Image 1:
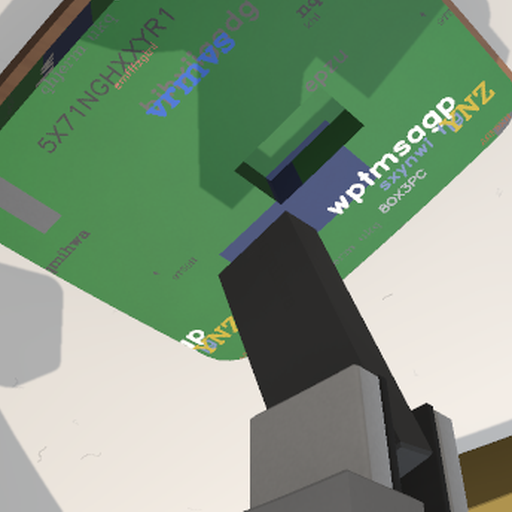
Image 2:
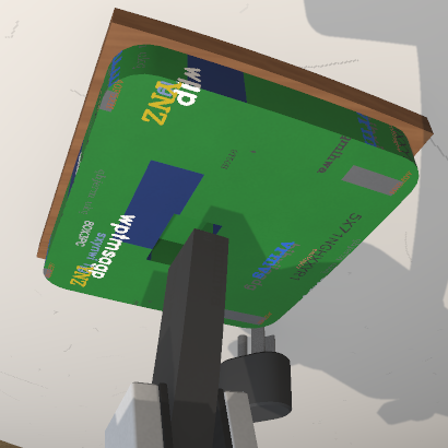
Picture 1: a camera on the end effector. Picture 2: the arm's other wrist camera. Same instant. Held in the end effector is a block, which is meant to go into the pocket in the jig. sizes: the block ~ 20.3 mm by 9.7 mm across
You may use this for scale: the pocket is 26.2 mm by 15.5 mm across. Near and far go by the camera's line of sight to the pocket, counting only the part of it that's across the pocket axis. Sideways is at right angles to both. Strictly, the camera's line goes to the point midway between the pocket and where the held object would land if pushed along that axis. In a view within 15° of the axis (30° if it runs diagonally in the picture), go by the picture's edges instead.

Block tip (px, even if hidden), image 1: [266, 250]
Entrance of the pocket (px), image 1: [299, 148]
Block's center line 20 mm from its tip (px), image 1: [296, 319]
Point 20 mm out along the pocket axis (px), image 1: [328, 201]
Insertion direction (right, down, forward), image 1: [-0.21, -0.48, 0.85]
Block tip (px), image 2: [197, 252]
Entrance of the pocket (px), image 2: [182, 243]
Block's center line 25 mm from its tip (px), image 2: [189, 334]
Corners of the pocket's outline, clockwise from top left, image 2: [174, 213], [222, 226], [189, 269], [145, 259]
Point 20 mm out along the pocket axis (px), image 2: [180, 299]
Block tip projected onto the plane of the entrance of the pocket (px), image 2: [198, 208]
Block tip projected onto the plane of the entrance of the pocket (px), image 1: [249, 207]

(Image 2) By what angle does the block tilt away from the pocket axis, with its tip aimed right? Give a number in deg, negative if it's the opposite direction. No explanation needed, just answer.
+4

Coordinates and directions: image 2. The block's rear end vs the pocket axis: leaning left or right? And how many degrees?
4 deg left

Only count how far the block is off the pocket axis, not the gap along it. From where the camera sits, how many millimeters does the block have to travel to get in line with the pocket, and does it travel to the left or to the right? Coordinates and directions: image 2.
4.4 mm, to the left

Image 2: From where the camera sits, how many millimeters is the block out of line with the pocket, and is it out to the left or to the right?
4.4 mm, to the right

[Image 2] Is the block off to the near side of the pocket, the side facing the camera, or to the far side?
near

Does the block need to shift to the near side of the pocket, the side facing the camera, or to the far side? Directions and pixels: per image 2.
far

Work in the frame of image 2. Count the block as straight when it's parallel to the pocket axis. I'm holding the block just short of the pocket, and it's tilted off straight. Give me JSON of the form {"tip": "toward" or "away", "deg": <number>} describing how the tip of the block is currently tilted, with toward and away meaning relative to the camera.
{"tip": "away", "deg": 2}

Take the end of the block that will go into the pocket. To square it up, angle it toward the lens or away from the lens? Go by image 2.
Toward the lens
